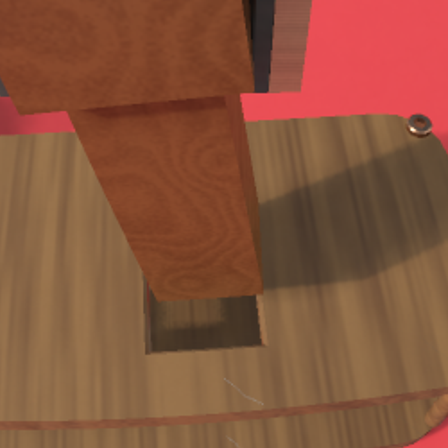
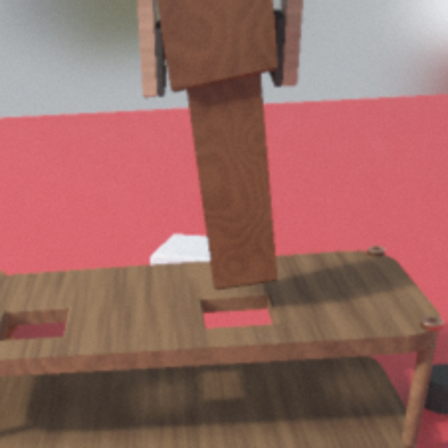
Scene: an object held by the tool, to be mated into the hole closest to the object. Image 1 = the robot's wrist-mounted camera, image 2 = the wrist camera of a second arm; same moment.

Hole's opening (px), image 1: (202, 296)
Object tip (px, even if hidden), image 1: (210, 254)
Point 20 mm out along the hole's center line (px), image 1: (198, 249)
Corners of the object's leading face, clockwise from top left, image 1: (166, 219), (253, 212), (257, 291), (165, 298)
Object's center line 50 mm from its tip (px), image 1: (161, 90)
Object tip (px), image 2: (243, 274)
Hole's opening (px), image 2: (237, 309)
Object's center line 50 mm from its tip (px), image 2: (226, 120)
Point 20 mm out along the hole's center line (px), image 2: (238, 253)
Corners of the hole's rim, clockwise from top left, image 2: (201, 297), (267, 293), (278, 322), (206, 327)
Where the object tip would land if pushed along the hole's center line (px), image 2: (243, 304)
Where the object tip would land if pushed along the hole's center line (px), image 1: (211, 279)
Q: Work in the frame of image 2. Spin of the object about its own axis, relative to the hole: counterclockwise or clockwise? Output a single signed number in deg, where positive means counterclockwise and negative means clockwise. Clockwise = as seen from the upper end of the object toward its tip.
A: -3
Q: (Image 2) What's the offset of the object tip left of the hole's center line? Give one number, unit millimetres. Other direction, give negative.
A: -1.8
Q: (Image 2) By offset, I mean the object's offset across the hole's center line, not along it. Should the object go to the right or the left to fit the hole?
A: It should go to the left.
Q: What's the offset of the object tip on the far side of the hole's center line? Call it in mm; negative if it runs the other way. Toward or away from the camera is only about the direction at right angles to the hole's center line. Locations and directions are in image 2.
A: 4.1
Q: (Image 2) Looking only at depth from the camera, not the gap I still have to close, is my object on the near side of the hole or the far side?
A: It's on the far side.
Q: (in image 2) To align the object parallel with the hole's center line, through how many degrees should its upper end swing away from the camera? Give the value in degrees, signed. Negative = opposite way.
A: 2
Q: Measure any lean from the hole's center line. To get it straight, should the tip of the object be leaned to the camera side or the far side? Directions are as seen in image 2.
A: Lean it 2° to the camera side.
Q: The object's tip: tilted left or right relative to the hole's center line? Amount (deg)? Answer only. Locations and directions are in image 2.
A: Right, 7 deg
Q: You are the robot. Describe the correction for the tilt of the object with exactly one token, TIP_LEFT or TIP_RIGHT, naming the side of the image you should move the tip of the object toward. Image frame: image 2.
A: TIP_LEFT
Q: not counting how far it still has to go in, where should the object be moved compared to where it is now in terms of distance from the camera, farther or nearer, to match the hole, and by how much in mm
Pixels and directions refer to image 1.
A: nearer, 3.8 mm
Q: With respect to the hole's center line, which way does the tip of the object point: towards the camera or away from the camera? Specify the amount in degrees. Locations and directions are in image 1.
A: Away, 1 deg
